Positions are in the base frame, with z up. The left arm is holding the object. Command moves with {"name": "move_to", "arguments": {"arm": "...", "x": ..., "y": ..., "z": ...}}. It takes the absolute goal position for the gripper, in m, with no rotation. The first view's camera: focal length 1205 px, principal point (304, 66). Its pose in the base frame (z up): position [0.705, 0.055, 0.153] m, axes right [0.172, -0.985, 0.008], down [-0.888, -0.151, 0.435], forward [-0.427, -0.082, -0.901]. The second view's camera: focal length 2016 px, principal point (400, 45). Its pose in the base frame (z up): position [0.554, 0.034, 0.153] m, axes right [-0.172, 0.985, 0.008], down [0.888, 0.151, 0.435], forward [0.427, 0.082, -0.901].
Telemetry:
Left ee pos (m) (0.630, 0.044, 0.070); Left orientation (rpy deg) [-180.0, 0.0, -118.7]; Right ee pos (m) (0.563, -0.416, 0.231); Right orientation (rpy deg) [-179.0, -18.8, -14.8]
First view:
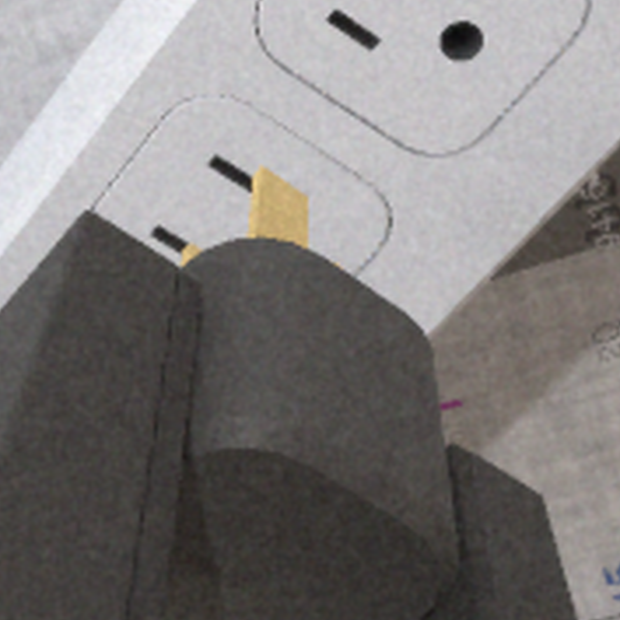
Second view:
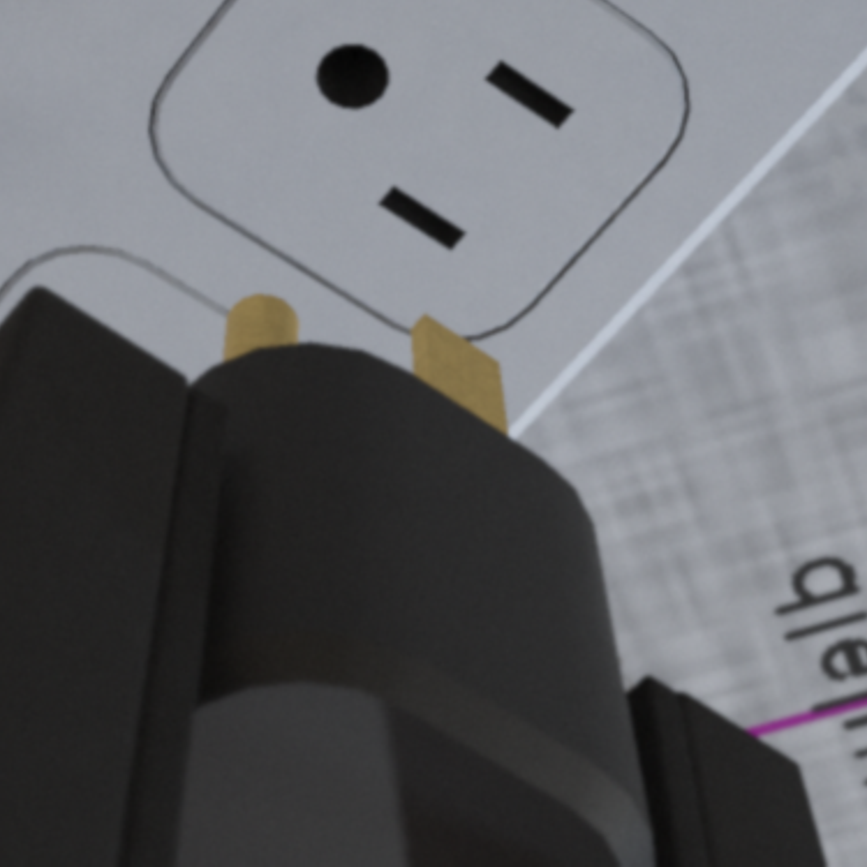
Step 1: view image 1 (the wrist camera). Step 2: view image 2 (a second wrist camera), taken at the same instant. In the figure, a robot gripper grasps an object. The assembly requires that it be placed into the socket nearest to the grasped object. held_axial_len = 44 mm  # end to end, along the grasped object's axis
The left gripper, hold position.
{"name": "move_to", "arguments": {"arm": "left", "x": 0.630, "y": 0.044, "z": 0.070}}
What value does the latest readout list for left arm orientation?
[-180.0, 0.0, -118.7]
